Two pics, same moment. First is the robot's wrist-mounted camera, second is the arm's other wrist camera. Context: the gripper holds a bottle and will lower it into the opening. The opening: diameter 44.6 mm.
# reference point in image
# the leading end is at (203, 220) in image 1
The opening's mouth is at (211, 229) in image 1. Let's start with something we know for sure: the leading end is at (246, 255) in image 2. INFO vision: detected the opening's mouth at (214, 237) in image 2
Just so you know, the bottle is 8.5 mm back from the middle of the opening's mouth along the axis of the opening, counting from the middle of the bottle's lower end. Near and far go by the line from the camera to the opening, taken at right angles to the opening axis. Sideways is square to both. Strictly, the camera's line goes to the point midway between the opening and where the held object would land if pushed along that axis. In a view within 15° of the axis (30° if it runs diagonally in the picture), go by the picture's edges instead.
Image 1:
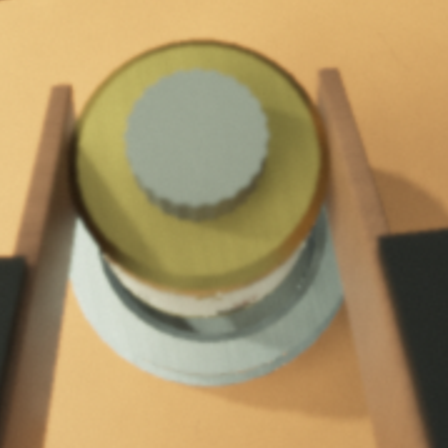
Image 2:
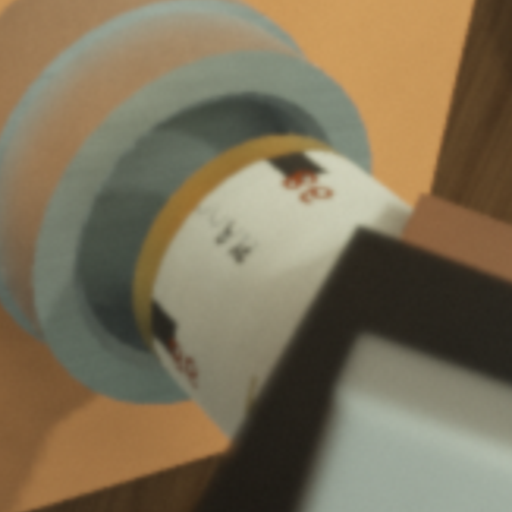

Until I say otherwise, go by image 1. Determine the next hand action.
Shift the bottle 1.5 mm right. Then slide it straight in.
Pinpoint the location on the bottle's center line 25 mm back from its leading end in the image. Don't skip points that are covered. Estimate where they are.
(201, 193)
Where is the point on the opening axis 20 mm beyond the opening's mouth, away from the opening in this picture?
(210, 210)
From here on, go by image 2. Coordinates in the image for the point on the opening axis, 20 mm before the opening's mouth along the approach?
(281, 302)
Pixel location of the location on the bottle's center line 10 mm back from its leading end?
(282, 287)
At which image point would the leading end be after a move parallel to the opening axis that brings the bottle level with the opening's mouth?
(219, 229)
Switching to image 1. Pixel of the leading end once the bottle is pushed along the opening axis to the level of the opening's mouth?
(203, 227)
